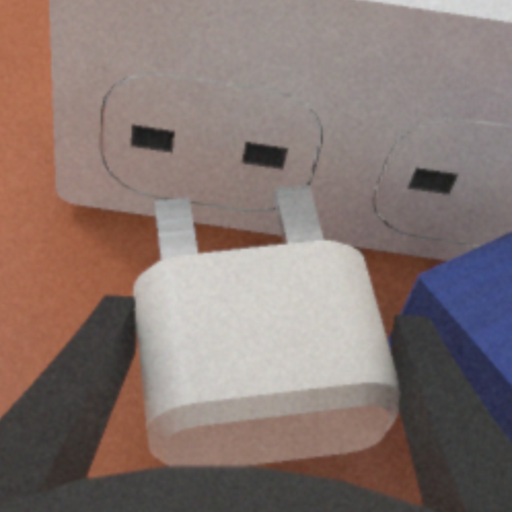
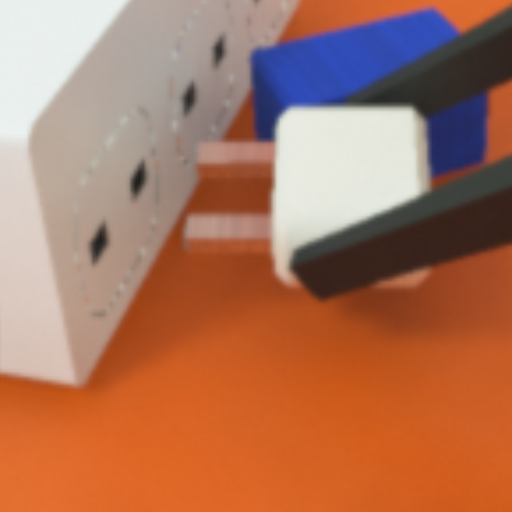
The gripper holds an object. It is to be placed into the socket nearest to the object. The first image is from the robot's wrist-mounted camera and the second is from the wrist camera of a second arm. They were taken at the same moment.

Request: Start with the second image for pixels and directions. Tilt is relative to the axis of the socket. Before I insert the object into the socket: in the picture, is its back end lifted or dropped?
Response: Lifted
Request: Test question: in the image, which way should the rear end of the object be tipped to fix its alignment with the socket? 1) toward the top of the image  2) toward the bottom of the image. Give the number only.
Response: 2
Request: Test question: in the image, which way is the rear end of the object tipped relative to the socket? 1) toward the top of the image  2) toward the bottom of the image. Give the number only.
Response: 1
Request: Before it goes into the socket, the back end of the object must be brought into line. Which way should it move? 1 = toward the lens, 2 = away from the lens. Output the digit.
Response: 1
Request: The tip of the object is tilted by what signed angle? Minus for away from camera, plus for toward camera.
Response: +12°
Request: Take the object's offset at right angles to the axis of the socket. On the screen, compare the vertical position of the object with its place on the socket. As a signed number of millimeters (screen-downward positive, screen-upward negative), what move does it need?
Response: +5 mm
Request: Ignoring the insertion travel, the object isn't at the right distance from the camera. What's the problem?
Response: It's too far from the camera.
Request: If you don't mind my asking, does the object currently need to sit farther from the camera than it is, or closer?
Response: closer
